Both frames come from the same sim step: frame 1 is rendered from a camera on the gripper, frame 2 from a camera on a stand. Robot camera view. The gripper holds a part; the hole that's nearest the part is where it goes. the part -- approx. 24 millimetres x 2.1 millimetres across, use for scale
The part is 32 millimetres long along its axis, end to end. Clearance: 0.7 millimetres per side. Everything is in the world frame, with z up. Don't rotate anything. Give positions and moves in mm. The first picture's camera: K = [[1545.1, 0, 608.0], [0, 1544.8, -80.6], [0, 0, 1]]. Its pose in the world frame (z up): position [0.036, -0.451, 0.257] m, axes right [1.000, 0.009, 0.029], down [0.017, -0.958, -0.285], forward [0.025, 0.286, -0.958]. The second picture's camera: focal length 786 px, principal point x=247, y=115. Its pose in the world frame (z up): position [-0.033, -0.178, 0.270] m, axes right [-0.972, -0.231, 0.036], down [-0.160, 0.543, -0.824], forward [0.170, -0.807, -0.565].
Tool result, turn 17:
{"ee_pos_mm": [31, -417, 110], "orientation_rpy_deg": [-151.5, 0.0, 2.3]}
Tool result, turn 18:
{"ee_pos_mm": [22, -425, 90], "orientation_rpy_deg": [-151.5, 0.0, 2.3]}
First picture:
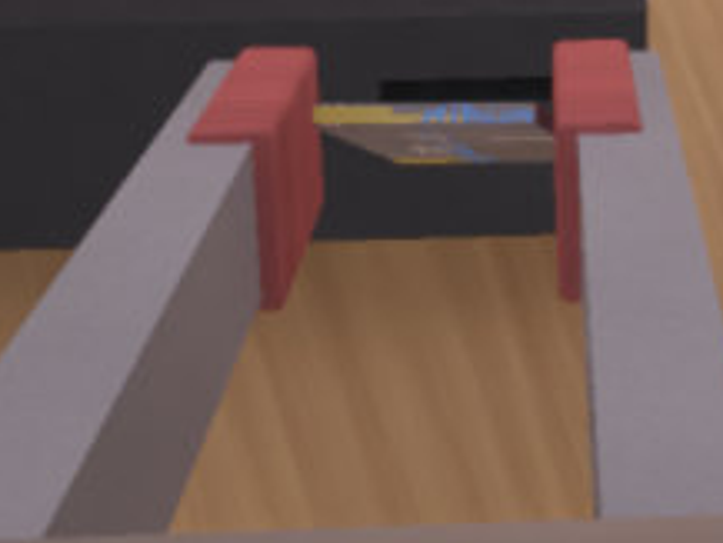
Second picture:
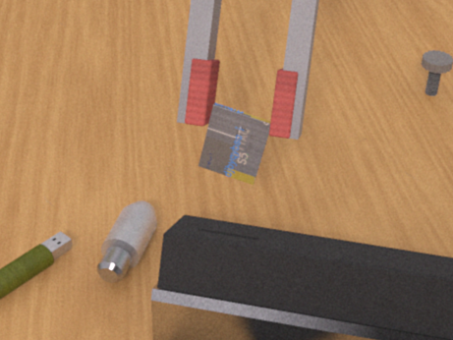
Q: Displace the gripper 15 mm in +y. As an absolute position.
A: [22, -410, 90]
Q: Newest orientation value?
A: [-151.5, 0.0, 2.3]
